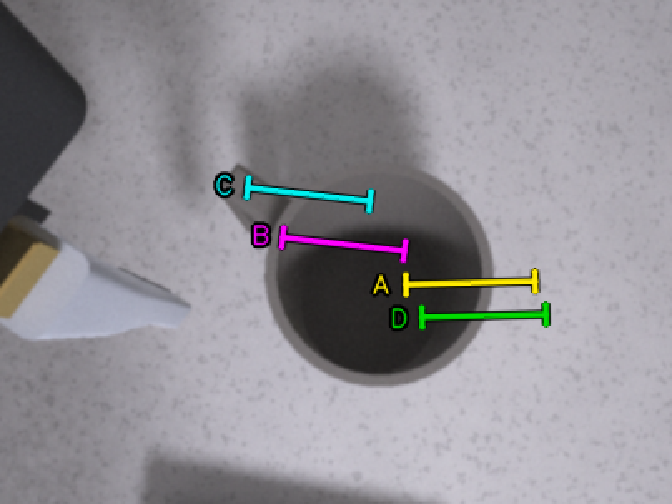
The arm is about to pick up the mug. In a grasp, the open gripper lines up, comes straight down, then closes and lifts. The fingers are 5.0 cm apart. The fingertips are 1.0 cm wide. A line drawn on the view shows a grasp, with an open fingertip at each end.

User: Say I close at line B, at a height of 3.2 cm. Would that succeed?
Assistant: No
